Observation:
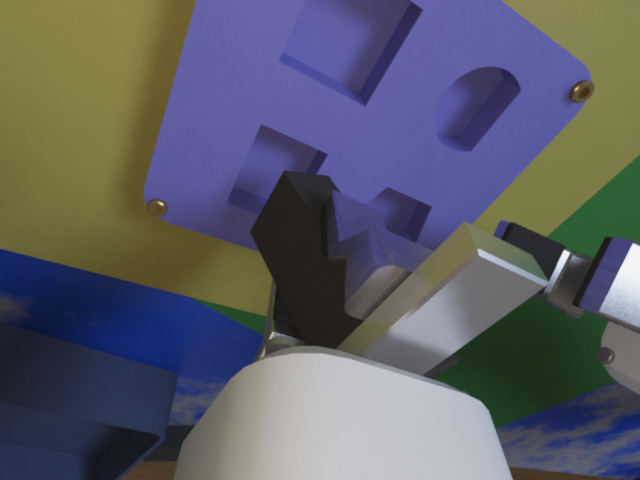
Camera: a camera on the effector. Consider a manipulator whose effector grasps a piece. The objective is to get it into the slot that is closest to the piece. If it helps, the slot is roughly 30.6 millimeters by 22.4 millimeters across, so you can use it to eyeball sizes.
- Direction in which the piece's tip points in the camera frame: [-0.46, -0.74, 0.49]
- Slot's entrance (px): [275, 179]
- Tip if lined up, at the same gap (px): [275, 198]
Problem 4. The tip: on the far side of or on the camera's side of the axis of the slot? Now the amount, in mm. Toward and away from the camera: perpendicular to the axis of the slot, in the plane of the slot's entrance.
2 mm to the far side
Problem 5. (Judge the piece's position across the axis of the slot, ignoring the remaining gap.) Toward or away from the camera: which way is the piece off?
Away from the camera
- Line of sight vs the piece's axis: 54 degrees
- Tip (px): [288, 203]
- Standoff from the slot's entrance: 11 mm
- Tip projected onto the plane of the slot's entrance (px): [287, 184]
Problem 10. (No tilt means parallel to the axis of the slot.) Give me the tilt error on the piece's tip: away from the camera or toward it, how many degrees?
Toward the camera, 15°
